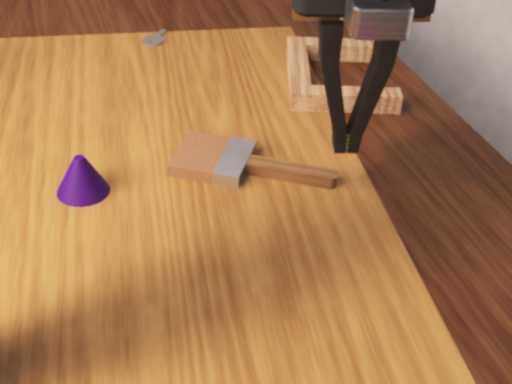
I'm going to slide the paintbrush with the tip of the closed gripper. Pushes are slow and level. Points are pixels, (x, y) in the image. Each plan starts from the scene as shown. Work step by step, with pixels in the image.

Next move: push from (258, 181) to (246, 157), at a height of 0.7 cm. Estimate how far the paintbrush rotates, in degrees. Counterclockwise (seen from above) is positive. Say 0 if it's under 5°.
Center of mass: (237, 162)
Looking along the push, its line passes 1.1 cm right of the center of mass.
Pushing on the right turns it counterclockwise.
Answer: 19

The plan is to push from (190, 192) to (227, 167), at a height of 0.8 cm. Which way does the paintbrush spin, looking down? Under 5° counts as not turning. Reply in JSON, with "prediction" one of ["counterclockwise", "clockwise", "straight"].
Center of mass: (237, 162)
Looking along the push, its line passes 0.1 cm left of the center of mass.
That leaves almost no lever to turn it.
Answer: {"prediction": "straight"}

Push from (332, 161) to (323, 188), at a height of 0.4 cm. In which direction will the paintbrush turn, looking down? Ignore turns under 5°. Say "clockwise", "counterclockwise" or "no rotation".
Center of mass: (237, 162)
Looking along the push, its line passes 8.8 cm left of the center of mass.
Pushing on the left turns it clockwise.
Answer: clockwise

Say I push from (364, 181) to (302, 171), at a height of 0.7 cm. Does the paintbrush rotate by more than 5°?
Center of mass: (237, 162)
Looking along the push, its line passes 0.1 cm right of the center of mass.
That leaves almost no lever to turn it.
Answer: No.
